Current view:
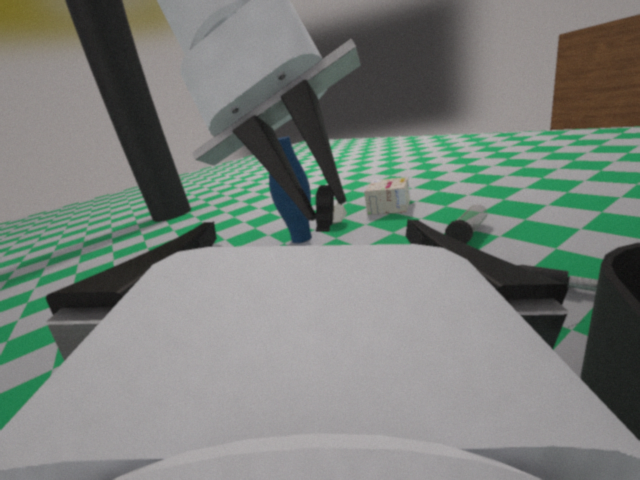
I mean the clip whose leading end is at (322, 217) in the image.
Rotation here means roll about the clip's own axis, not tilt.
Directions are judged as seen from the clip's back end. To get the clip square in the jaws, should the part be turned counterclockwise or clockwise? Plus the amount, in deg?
Clockwise, 31.2 deg
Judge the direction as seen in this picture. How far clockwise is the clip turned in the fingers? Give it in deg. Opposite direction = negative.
+31.2
